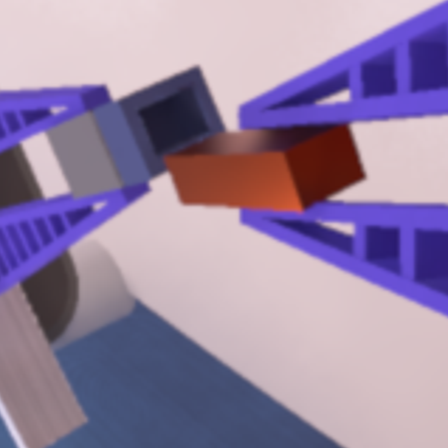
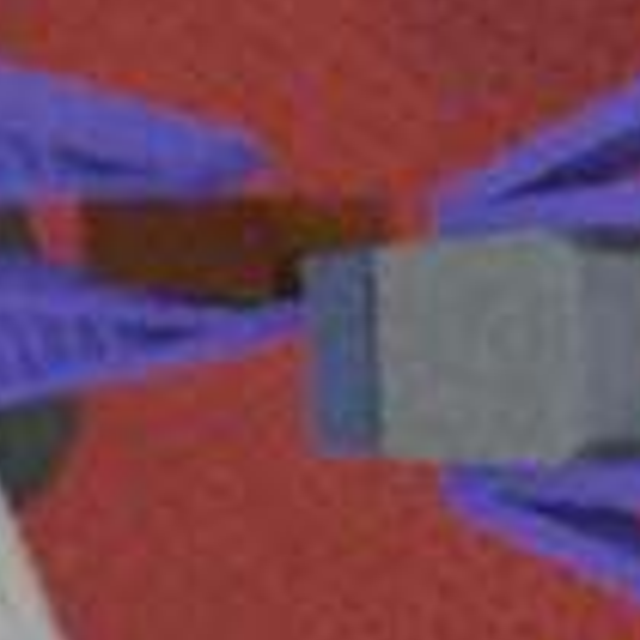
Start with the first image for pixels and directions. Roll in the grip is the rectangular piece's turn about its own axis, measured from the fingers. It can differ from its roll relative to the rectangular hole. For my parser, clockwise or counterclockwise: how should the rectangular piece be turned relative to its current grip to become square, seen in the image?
clockwise
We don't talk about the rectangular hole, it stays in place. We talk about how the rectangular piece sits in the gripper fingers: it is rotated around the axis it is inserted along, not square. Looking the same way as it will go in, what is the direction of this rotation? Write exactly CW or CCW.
CCW
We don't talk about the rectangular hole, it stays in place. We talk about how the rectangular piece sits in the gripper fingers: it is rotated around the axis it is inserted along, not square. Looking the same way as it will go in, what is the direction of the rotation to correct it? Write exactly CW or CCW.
CW
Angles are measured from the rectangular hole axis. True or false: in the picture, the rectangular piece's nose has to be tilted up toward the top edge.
False
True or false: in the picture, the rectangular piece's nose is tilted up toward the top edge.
True
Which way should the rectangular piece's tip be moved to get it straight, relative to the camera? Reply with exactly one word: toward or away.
toward
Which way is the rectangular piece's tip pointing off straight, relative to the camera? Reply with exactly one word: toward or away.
away
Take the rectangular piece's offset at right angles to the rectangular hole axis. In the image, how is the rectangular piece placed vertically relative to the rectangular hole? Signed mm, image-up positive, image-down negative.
-6.8 mm
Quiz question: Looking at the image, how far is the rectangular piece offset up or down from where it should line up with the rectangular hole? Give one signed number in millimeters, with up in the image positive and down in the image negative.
-6.8 mm
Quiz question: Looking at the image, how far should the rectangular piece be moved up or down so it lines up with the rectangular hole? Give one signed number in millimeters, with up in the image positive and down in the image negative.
+6.8 mm
